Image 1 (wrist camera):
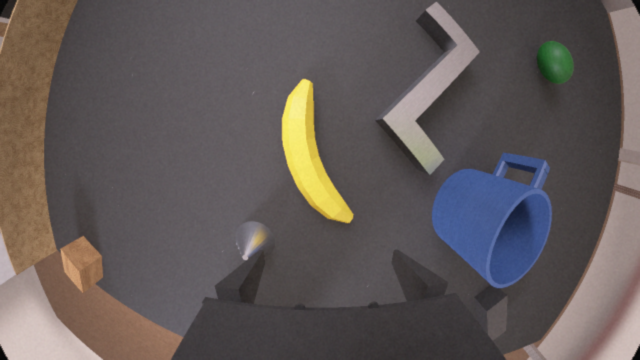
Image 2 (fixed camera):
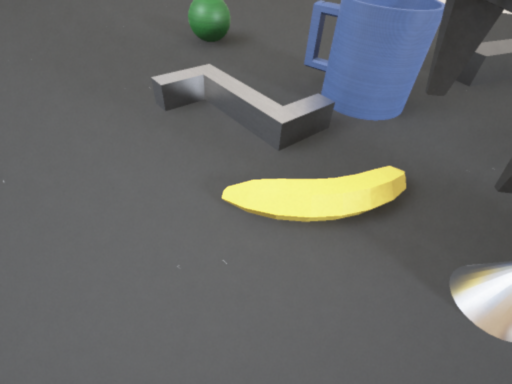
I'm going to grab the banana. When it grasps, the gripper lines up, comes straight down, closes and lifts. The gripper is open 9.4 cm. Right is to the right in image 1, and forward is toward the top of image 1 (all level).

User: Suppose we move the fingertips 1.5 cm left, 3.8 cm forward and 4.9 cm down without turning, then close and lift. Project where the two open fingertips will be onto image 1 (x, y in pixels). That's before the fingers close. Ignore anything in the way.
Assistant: [256, 189] and [363, 190]

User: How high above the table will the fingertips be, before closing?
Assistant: 0.4 cm

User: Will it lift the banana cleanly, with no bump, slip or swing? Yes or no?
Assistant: Yes

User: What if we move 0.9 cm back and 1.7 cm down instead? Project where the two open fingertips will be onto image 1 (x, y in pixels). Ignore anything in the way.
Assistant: [269, 254] and [384, 254]
